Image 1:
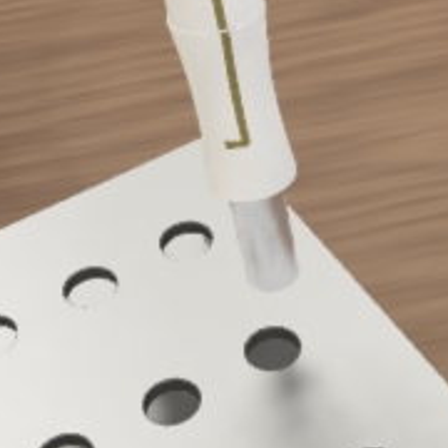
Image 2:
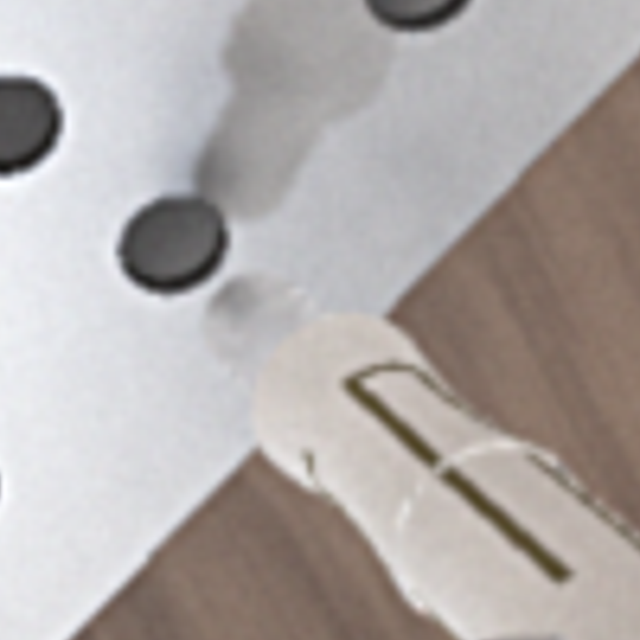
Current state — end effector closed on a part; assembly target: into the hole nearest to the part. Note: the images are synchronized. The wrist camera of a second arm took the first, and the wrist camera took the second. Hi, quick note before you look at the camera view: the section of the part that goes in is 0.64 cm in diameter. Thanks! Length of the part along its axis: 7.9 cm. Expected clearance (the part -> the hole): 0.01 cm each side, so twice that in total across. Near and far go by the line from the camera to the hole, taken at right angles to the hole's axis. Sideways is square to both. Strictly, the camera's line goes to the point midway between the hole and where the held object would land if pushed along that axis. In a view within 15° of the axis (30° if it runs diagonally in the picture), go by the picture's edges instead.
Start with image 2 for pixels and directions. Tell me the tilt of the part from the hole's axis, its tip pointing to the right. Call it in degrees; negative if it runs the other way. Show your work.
Tip at (250, 318)
30 mm back along its center line: (451, 502)
If it were straight, that would be at (363, 573)
The difference has a component of 109.1 px to the right
At about 19.75 px/mm, that's 109.1 / 19.75 = 5.5 mm
Its tail end leans asin(5.5 / 30) = 11° that way, so its tip points to the left
Final answer: -11

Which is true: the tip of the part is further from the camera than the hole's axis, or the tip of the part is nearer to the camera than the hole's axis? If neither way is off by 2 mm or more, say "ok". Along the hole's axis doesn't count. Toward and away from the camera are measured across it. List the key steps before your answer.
Image 2: tip at (250, 318), hole at (173, 245)
Image 1: tip at (273, 275), hole at (272, 348)
Let g be the gap along the axis, d the offset away from image 2's camera, and s the offset to the right in image 2
s ≈ 2.6 mm
In image 2 it looks 5.9 mm out along the axis: 0.46 g + 0.89 d - 0.01 s = 5.9
In image 1 it looks 8.4 mm out along the axis: 0.63 g - 0.06 d + 0.77 s = 8.4
Solving: g = 10.3 mm, d = 1.3 mm
Final answer: ok

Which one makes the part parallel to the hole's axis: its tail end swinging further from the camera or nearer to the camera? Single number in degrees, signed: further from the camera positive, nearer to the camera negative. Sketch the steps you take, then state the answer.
Tip at (250, 318)
30 mm back along its center line: (451, 502)
If it were straight, that would be at (363, 573)
The difference has a component of 28.4 px nearer to the camera
At about 16.02 px/mm, that's 28.4 / 16.02 = 1.8 mm
Its tail end leans asin(1.8 / 30) = 3° that way, so its tip points further from the camera
Final answer: +3

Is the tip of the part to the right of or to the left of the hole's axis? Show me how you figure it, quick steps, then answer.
Tip at (250, 318), hole at (173, 245)
Gap along the axis ≈ 10.2 mm
Pushed straight in, it lands at (219, 247)
Its miss has a component of 42.0 px to the right
Scale that way ≈ 16.06 px/mm
Offset = 42.0 / 16.06 = 2.6 mm
Final answer: right
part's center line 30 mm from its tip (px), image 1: (224, 50)
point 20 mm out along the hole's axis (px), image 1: (253, 235)
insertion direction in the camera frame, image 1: [0.04, 0.65, 0.76]
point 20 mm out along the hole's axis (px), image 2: (233, 392)
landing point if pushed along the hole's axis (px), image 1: (282, 330)

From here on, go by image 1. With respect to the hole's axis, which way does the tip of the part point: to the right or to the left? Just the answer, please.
right

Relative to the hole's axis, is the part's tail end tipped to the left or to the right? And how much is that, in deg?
left, 3°
